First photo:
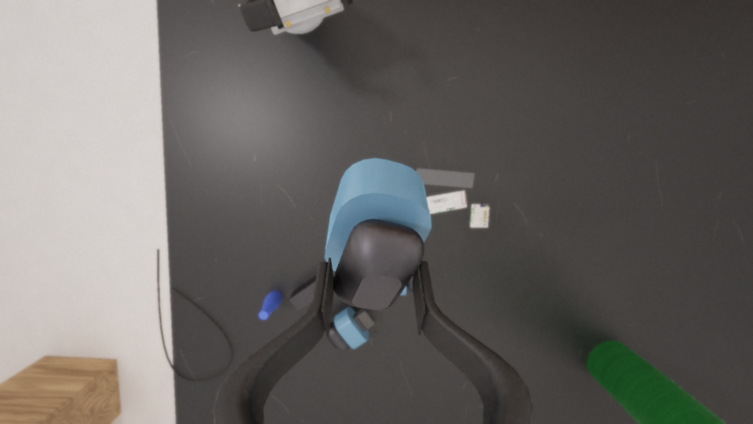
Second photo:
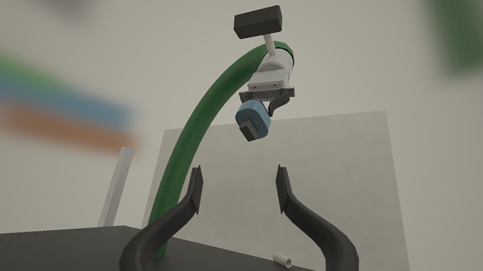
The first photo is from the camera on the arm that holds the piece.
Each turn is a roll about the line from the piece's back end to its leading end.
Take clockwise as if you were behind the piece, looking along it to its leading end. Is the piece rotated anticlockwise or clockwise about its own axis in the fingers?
Clockwise
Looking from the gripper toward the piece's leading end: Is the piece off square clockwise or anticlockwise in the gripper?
Clockwise
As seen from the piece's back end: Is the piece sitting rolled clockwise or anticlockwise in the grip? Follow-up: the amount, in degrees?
18° clockwise
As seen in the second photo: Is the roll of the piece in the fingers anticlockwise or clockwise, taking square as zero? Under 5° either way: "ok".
Anticlockwise
